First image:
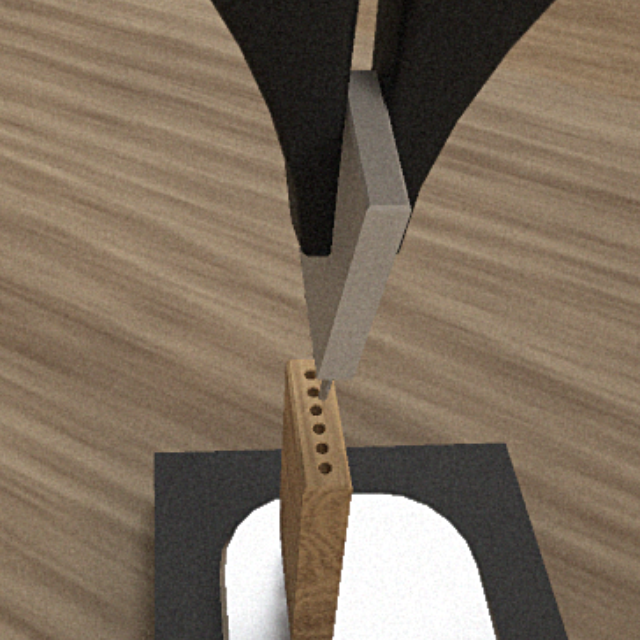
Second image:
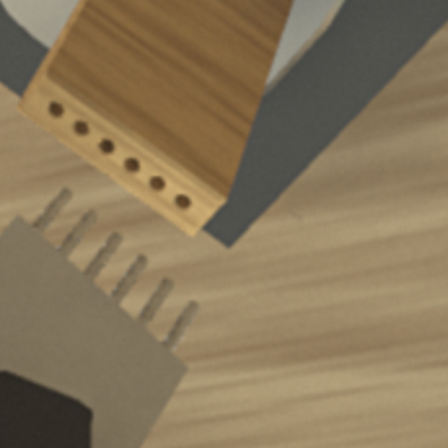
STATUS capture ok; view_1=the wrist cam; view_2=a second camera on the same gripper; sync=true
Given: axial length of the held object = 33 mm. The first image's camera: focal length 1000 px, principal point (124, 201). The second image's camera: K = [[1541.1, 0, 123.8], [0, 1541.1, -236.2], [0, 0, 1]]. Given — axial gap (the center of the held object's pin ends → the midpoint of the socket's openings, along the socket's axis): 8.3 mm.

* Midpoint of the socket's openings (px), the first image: (317, 418)
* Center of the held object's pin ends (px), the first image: (315, 344)
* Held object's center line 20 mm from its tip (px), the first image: (346, 232)
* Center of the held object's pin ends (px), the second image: (129, 248)
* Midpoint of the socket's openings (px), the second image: (118, 156)
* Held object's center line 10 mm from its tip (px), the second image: (69, 332)
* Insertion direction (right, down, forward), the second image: [0.27, -0.37, 0.89]
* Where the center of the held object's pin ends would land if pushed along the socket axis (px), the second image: (157, 182)
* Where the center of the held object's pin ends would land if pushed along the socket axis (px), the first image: (311, 392)
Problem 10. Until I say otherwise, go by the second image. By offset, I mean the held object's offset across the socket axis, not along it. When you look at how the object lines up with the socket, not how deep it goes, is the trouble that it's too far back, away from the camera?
Yes
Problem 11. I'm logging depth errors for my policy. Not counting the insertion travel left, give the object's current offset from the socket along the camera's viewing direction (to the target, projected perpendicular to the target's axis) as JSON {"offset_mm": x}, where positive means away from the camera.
{"offset_mm": 1}
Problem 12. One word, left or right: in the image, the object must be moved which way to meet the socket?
left
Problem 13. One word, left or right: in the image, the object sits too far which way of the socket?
right
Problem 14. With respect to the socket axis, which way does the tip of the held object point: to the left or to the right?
Right
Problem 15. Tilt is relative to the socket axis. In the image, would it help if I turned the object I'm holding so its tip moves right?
No
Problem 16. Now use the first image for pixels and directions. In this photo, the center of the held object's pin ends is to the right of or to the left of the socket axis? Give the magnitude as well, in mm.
1 mm left
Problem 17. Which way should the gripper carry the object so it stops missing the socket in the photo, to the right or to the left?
It should carry it to the right.
